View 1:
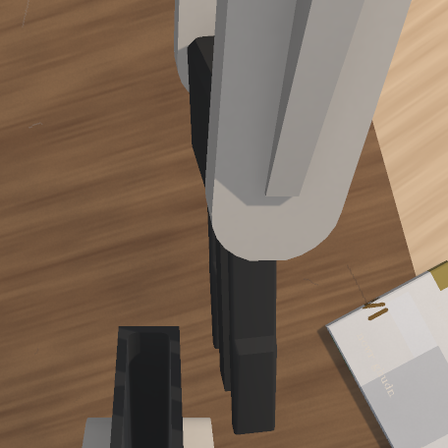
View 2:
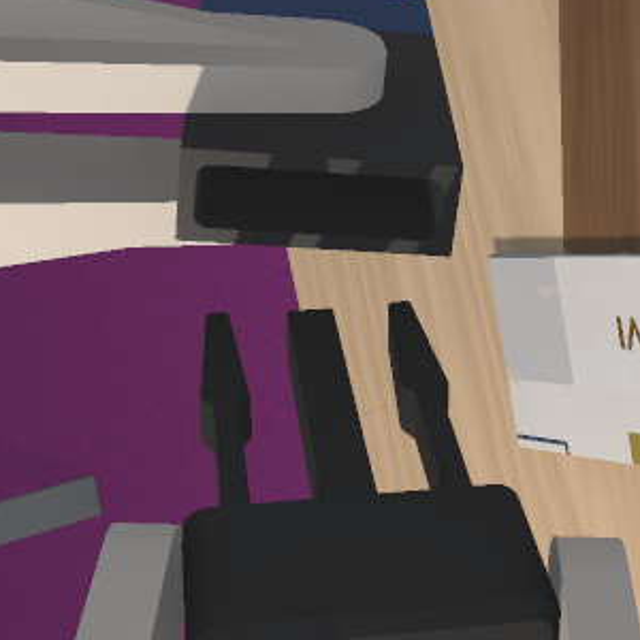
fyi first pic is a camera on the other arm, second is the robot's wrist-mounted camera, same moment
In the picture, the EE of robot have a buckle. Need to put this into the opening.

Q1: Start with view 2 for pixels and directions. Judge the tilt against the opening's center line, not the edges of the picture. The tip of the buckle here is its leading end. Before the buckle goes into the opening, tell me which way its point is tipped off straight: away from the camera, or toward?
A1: Away
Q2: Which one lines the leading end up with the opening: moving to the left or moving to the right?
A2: right
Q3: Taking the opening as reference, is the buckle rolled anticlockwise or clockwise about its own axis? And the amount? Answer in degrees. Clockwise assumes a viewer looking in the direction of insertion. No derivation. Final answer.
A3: 5° anticlockwise
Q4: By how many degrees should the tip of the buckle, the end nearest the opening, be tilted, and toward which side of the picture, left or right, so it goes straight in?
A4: 5° to the right
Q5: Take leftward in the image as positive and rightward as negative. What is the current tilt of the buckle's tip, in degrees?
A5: 5°
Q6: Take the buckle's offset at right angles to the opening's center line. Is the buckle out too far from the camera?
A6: Yes
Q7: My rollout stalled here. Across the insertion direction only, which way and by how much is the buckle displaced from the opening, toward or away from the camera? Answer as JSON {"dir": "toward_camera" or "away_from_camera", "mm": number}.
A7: {"dir": "away_from_camera", "mm": 12.6}
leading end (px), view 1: [241, 381]
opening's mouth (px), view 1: [147, 388]
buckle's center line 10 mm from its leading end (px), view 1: [240, 322]
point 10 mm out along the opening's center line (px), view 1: [147, 333]
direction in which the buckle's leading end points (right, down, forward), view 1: [0.07, 0.88, 0.46]
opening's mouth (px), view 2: [318, 203]
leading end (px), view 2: [309, 331]
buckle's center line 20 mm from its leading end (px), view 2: [335, 457]
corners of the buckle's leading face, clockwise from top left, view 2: [205, 313], [411, 300], [410, 349], [207, 363]
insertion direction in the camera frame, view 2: [-0.06, -0.42, 0.91]
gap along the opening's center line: 1.1 mm
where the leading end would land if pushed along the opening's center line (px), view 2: [309, 325]
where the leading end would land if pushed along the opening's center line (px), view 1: [240, 387]
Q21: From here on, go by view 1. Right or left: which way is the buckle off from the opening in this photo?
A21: It's off to the right.
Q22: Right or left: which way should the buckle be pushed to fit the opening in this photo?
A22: It should be pushed to the left.
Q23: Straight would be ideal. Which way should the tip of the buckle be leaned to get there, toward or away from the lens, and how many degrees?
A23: Away from the lens, 5°
